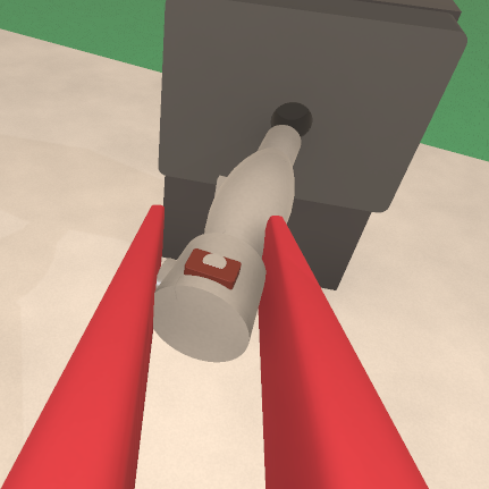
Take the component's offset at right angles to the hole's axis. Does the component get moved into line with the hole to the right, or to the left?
right
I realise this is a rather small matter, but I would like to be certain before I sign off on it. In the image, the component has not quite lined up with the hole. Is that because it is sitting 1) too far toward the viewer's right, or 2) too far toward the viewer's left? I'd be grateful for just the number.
2
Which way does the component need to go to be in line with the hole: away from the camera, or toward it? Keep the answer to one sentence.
It needs to go toward the camera.
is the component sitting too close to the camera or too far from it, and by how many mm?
too far from the camera, 5.7 mm
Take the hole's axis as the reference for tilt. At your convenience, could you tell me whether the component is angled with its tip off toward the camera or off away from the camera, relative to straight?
Away
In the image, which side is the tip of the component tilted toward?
Right
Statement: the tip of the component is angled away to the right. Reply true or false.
true
